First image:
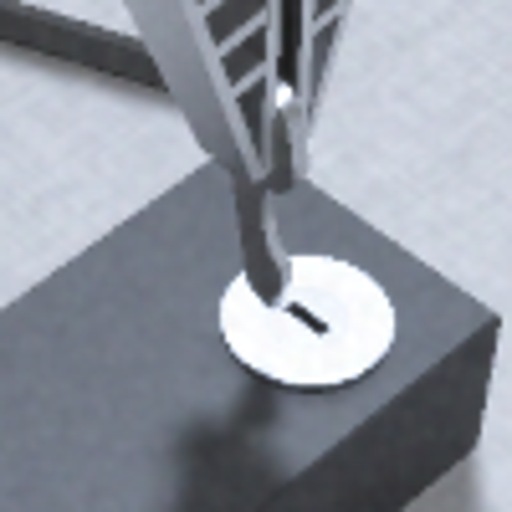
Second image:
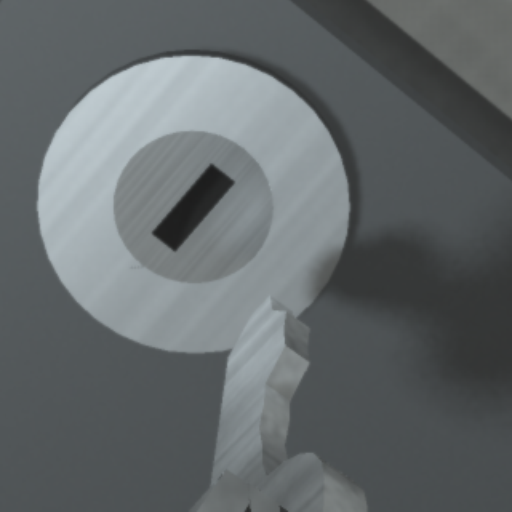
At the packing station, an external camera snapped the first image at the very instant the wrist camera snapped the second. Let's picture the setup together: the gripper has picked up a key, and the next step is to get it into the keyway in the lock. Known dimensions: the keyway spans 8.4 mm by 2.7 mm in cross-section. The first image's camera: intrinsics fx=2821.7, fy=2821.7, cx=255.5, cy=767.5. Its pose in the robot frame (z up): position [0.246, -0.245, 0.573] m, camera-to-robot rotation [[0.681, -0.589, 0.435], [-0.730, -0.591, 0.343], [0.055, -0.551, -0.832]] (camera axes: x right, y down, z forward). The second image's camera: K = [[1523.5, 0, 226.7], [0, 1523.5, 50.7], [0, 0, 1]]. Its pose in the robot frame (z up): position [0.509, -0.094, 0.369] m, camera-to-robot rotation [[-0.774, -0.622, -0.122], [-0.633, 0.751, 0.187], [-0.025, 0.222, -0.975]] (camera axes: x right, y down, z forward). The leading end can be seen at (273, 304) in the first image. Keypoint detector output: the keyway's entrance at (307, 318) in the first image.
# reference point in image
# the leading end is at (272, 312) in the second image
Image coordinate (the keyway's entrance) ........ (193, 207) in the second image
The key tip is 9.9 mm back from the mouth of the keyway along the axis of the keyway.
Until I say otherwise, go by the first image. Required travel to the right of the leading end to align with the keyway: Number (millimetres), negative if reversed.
+5.5
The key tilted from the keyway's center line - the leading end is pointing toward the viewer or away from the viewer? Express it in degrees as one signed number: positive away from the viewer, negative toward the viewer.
-3
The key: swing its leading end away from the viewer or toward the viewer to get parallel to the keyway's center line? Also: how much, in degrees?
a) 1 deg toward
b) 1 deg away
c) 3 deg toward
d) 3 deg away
d
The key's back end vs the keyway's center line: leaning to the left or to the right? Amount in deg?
Left, 9 deg
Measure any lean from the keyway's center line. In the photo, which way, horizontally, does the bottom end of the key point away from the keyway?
Right
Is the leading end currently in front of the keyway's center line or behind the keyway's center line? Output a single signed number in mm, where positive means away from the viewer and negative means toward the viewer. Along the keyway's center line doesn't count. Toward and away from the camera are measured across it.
-6.9
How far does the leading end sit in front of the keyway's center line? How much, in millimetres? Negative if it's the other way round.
+6.9
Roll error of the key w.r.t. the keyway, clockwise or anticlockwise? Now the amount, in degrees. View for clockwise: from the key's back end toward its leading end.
Anticlockwise, 1 deg
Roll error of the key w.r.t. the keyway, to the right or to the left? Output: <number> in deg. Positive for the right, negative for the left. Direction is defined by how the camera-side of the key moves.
+1
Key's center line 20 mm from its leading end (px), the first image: (259, 204)
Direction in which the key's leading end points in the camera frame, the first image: [0.10, 0.60, 0.79]
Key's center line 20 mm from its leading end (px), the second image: (257, 468)
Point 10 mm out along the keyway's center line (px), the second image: (187, 247)
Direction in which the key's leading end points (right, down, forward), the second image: [0.08, -0.38, 0.92]
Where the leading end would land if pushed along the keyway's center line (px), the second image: (271, 268)
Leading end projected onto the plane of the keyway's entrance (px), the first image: (269, 348)
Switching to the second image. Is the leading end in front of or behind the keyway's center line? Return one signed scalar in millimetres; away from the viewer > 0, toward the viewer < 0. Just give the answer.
+5.1
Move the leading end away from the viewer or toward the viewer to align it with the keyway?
Toward
